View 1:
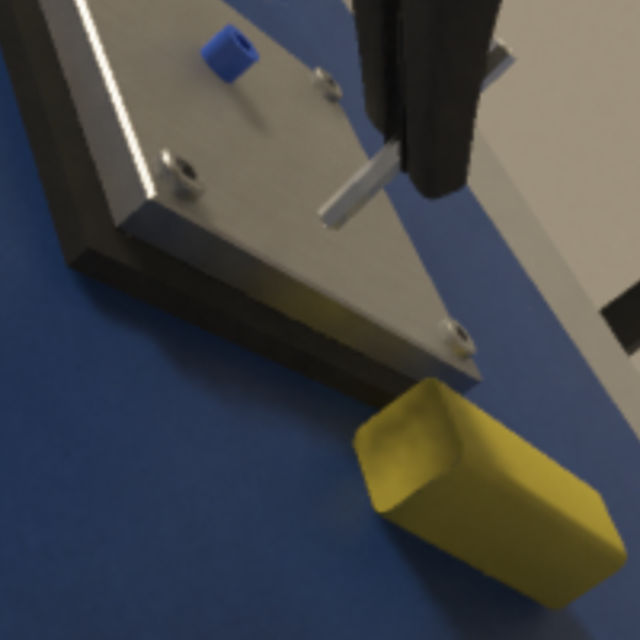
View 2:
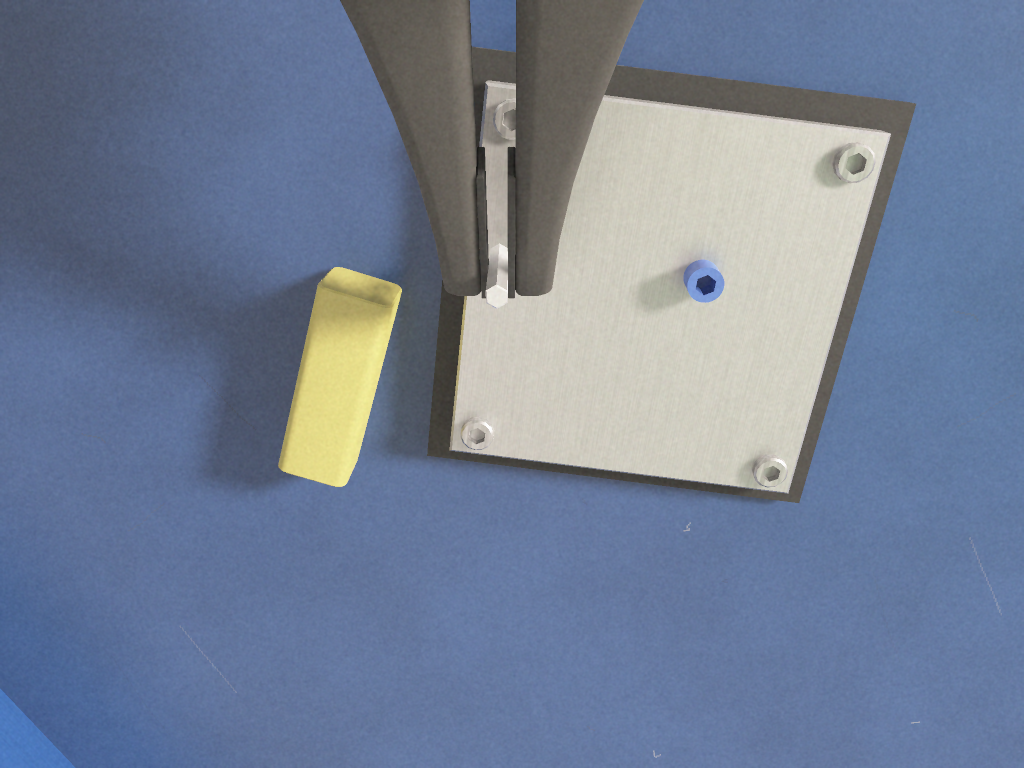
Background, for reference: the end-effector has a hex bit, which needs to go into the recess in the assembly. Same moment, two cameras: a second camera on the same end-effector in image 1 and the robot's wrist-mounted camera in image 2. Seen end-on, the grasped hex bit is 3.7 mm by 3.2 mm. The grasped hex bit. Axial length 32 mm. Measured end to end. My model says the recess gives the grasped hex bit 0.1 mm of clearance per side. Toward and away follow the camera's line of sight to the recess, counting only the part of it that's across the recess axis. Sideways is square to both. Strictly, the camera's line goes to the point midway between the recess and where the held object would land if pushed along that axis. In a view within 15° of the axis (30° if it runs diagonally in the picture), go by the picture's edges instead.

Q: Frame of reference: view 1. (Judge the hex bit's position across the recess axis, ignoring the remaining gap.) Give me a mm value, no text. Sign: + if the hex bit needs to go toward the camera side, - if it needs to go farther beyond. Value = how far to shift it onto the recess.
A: -28.3
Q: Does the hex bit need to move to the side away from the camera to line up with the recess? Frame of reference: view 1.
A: Yes
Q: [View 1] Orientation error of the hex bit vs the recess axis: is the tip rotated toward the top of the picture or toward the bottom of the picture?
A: Down
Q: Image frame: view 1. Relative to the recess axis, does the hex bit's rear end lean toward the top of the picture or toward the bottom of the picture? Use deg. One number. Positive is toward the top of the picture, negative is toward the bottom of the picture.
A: 4
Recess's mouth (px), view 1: [243, 42]
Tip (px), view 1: [326, 221]
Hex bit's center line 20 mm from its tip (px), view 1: [437, 115]
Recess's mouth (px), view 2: [705, 285]
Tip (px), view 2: [499, 253]
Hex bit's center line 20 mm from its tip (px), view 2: [497, 278]
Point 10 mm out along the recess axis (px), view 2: [715, 301]
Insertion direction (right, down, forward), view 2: [0.05, -0.39, 0.92]
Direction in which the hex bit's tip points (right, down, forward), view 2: [0.00, -0.35, 0.94]
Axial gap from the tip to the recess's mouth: 0.03 cm
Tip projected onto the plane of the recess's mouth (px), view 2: [499, 253]
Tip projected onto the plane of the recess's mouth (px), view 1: [325, 222]
